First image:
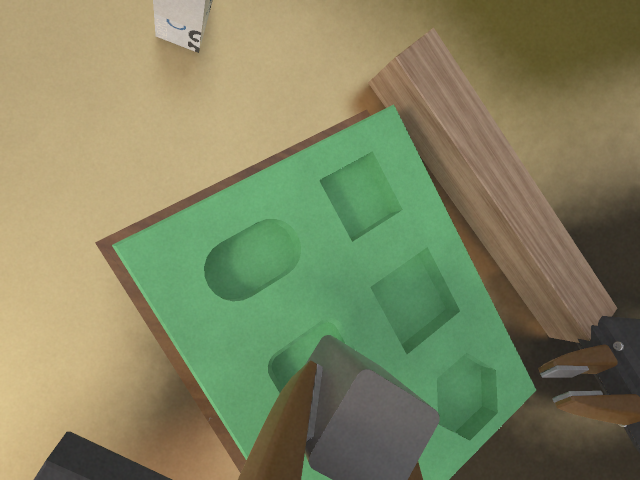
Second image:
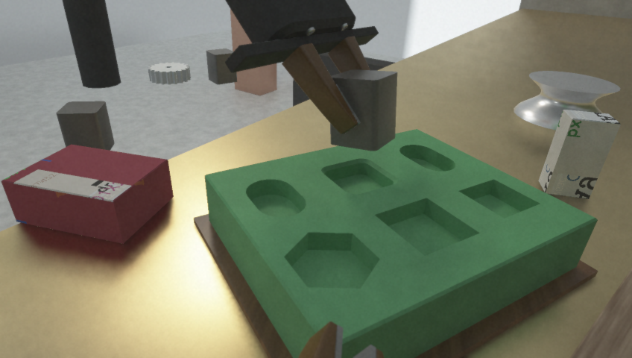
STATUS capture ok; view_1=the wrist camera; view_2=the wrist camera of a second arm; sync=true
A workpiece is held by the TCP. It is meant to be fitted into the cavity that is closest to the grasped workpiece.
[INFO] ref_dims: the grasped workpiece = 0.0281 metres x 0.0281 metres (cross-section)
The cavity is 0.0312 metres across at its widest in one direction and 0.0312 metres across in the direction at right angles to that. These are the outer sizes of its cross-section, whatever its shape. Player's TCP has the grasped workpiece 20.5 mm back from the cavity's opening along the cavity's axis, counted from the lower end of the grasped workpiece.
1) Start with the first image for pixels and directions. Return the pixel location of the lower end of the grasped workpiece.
[336, 386]
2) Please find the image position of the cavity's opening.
[320, 372]
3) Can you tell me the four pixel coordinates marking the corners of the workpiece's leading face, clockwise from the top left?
[325, 331], [387, 370], [346, 440], [280, 403]
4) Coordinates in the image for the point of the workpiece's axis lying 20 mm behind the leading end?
[355, 411]
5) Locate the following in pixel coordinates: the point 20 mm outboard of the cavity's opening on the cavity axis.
[341, 387]
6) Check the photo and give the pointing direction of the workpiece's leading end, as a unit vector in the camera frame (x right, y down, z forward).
[-0.26, -0.01, 0.97]
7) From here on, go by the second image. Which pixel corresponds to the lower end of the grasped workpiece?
[363, 140]
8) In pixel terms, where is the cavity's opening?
[358, 174]
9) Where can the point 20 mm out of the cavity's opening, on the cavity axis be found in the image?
[362, 142]
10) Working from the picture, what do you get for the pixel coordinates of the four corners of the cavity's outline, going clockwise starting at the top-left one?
[321, 169], [364, 158], [397, 180], [352, 193]
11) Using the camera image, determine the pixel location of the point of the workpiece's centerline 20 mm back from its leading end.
[363, 104]
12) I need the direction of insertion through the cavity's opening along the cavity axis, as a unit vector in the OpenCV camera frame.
[-0.04, 0.87, 0.48]
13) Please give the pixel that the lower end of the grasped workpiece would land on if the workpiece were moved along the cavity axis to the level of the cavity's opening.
[359, 173]
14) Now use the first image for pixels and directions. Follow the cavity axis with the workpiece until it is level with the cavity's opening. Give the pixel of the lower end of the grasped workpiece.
[315, 371]
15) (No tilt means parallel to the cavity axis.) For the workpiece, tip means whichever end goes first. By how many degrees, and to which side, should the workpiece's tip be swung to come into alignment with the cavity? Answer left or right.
6 degrees, left
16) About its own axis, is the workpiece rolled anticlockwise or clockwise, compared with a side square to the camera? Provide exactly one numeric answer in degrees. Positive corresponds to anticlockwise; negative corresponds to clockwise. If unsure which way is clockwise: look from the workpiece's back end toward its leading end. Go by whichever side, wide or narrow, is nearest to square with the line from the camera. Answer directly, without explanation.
19
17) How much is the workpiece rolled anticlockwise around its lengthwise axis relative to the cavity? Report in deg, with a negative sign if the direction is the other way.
27
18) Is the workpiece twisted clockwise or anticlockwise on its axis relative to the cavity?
anticlockwise
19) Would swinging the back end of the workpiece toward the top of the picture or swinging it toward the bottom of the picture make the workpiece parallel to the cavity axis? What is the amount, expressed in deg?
5° up
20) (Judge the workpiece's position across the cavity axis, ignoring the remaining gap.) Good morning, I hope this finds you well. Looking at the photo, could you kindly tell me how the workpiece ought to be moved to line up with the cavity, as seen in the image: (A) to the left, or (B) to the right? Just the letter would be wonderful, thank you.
B
